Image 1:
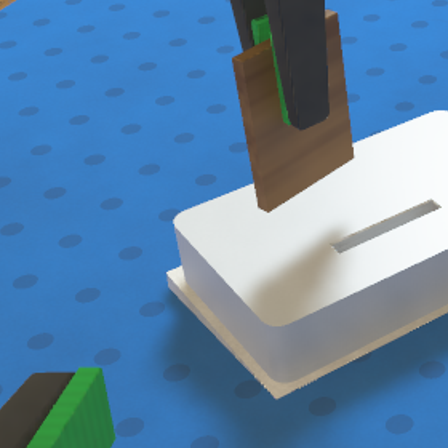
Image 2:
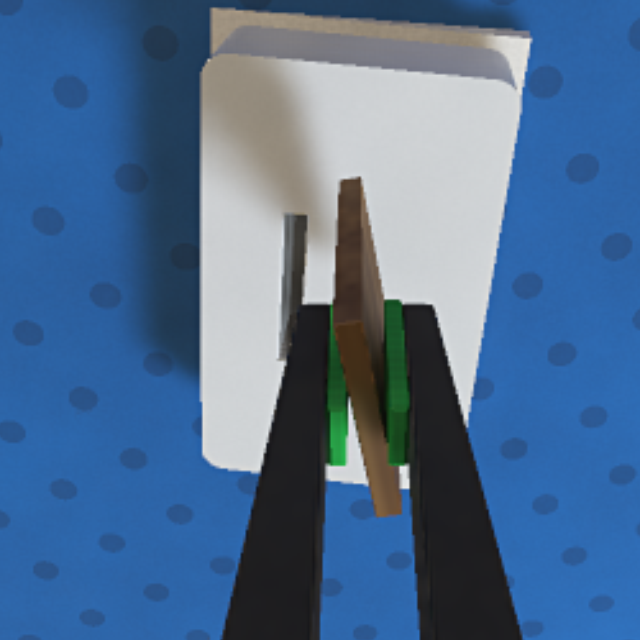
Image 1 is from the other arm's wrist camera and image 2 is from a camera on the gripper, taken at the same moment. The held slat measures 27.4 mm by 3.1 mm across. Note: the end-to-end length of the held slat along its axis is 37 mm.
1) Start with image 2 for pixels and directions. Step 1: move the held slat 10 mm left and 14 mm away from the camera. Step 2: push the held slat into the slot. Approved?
No. Tilt the held slat's rear end 4 degrees left, pivoting on its leading end. Turn it 15 degrees clockwise, as seen from its rear end. Then make that move, and guide it straight in.
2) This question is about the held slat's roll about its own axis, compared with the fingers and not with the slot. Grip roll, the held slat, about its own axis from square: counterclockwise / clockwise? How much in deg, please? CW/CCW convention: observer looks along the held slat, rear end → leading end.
Counterclockwise, 10 degrees
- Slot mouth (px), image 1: (386, 225)
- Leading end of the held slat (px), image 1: (307, 183)
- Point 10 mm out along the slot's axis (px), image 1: (385, 191)
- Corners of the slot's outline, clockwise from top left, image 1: (331, 244), (431, 199), (440, 207), (339, 252)
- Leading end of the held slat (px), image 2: (366, 261)
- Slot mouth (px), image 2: (292, 290)
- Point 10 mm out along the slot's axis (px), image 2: (283, 323)
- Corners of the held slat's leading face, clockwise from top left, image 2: (339, 179), (361, 176), (391, 336), (371, 339)
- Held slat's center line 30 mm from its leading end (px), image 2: (368, 386)
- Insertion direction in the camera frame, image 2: [0.07, -0.45, 0.89]
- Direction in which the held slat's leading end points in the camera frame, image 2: [0.00, -0.46, 0.89]
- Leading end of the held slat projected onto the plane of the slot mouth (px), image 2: (370, 229)
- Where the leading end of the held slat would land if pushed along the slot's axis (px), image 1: (311, 219)
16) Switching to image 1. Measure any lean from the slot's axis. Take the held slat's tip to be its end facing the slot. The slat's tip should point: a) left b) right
a
